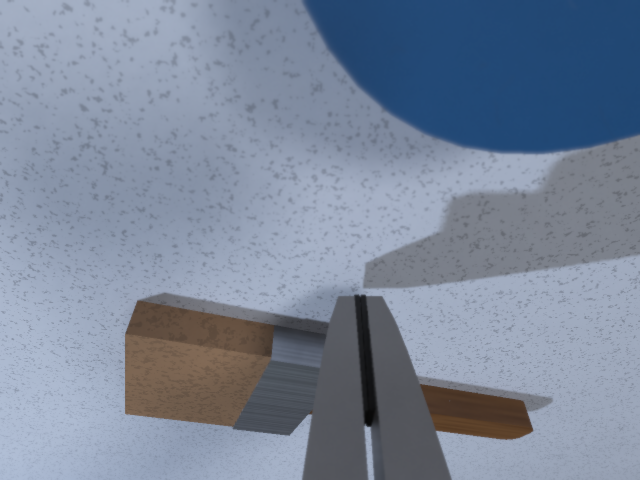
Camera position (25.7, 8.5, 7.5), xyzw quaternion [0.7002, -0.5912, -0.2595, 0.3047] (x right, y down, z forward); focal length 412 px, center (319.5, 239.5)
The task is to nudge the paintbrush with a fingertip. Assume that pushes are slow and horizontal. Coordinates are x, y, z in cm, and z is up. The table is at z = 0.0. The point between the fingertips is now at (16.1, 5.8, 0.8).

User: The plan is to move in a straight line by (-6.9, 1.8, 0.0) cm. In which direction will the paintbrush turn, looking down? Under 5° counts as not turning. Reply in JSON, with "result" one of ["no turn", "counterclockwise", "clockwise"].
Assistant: {"result": "counterclockwise"}
